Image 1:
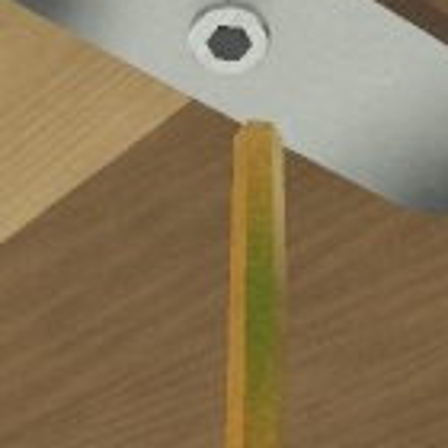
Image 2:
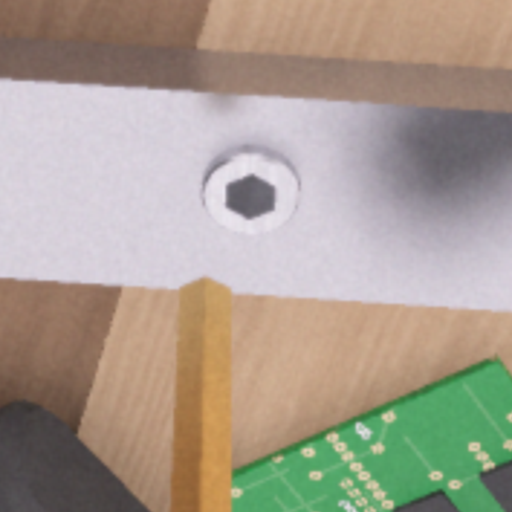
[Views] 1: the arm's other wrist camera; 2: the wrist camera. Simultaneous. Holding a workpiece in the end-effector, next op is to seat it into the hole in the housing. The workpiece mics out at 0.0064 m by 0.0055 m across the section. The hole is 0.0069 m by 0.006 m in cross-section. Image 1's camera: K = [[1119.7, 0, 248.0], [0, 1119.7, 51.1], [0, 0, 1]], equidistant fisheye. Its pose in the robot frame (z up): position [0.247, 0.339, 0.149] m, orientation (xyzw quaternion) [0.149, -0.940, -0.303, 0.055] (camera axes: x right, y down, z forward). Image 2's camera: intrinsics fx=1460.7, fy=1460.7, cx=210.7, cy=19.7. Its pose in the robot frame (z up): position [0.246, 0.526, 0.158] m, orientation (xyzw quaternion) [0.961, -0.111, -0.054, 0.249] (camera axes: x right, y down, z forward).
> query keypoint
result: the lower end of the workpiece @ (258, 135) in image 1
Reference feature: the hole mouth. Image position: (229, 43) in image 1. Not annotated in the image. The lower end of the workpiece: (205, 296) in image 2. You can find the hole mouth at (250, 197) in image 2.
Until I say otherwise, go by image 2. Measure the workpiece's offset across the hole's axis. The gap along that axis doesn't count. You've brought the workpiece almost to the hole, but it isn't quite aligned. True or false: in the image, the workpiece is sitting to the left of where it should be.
True
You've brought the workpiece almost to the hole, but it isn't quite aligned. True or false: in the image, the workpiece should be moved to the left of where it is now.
False
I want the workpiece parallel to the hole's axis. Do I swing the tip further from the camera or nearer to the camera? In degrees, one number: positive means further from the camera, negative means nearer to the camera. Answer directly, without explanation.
1
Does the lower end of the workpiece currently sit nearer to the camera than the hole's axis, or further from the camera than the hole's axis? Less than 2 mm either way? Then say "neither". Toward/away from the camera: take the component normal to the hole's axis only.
neither
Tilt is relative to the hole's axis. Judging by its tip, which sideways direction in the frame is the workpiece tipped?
Left
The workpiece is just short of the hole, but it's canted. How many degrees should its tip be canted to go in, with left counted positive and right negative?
-2°
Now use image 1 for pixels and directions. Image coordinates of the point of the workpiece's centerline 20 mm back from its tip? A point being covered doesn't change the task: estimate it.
(258, 239)
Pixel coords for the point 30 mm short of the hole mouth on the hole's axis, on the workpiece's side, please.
(229, 186)
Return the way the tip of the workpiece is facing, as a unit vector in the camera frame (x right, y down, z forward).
[0.01, -0.55, 0.83]
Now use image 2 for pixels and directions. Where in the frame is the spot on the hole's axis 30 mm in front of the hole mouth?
(243, 375)
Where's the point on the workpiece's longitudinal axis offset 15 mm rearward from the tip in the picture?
(203, 398)
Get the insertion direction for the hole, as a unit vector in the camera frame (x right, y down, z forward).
[0.05, -0.49, 0.87]
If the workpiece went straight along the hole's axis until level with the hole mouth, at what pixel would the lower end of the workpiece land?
(213, 197)
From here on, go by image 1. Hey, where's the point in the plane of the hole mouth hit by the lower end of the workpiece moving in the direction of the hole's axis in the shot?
(255, 55)
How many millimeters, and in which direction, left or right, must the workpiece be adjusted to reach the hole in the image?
3.8 mm, left
